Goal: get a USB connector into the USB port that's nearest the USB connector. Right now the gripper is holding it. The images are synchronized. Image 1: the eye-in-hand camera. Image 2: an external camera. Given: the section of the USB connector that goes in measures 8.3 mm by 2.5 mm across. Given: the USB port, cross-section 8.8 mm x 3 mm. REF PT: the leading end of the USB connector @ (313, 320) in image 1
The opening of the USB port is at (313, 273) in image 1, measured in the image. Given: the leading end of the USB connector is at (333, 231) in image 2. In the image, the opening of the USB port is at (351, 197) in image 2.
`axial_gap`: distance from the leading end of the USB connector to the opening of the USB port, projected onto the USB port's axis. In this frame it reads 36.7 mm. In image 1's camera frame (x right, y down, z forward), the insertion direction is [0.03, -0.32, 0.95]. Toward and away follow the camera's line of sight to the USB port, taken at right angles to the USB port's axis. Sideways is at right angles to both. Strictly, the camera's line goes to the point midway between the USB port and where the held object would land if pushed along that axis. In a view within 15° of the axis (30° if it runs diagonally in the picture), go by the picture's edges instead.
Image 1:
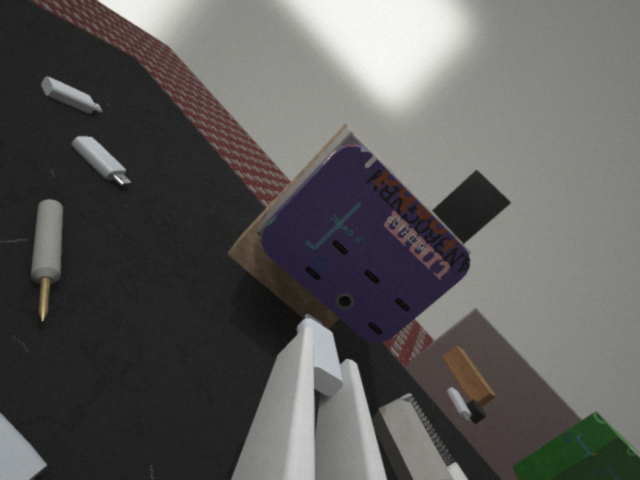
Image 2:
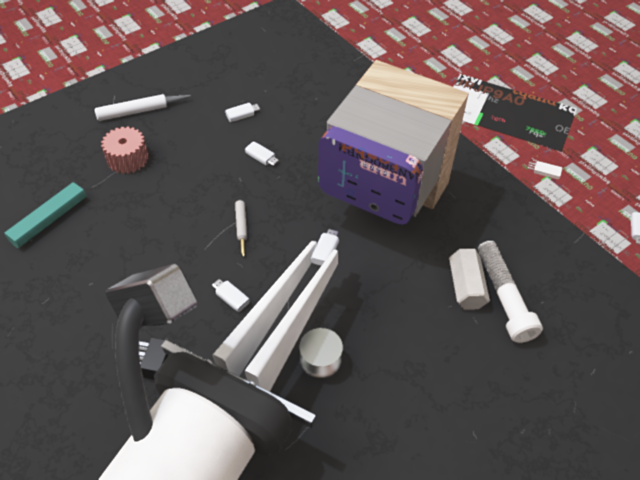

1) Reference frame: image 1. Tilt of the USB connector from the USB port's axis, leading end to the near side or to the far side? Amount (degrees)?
3.7° to the near side
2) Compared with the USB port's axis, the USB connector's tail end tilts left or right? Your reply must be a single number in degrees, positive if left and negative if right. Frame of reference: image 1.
-8.4
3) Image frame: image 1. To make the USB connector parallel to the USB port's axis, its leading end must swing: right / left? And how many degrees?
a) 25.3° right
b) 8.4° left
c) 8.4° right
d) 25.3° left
c
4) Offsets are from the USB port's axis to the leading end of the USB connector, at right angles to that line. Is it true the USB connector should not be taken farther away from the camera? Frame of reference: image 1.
Yes
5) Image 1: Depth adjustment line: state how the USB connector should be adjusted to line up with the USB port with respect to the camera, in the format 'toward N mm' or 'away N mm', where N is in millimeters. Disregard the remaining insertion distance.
toward 3.2 mm
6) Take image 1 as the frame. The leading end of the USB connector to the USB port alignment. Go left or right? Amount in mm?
2.1 mm left
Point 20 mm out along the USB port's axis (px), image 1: (310, 292)
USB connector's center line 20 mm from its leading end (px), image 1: (318, 354)
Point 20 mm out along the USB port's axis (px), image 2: (339, 214)
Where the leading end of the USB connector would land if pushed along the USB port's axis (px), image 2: (355, 200)
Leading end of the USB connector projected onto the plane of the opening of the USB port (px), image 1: (316, 280)
